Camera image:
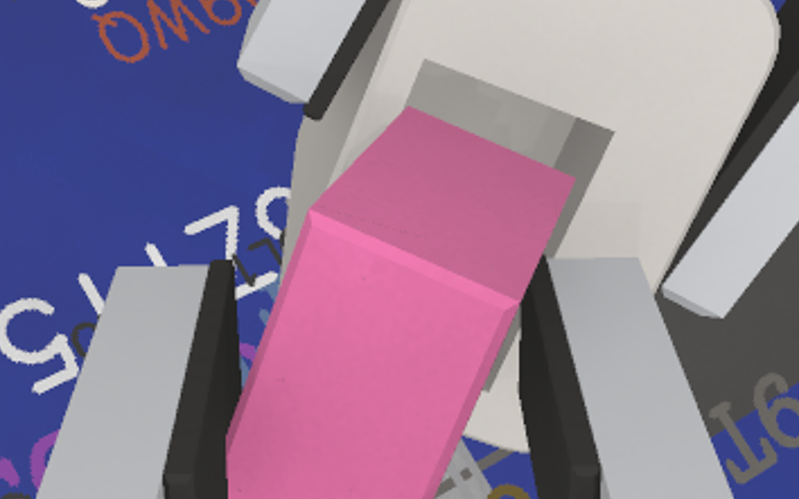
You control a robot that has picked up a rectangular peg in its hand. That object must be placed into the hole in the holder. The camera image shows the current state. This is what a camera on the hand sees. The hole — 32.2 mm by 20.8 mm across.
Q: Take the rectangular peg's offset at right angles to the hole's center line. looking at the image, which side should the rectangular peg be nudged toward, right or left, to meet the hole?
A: right

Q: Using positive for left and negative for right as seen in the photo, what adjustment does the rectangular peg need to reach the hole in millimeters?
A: -2 mm

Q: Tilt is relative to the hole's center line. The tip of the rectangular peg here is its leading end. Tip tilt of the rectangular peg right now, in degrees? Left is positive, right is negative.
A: -14°

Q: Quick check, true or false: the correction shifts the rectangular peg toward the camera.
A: True

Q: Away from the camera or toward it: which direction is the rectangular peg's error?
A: Away from the camera.

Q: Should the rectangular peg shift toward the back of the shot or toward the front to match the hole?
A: Toward the front

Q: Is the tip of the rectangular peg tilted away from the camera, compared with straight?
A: Yes

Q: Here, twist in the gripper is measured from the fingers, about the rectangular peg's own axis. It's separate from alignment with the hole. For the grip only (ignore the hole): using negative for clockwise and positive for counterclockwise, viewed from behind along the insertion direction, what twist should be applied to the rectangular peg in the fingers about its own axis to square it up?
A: 21°

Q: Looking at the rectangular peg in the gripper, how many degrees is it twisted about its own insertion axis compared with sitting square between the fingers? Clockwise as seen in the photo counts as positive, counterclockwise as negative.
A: 21°

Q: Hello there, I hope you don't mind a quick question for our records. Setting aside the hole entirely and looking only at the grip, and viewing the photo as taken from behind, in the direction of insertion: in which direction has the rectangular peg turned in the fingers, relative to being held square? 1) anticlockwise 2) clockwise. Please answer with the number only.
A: 2

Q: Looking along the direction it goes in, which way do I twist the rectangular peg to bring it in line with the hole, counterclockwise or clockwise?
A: Twist it 2° clockwise.

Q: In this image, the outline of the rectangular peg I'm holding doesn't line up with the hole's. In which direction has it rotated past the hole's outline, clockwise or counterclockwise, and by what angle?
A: Counterclockwise, 2°.
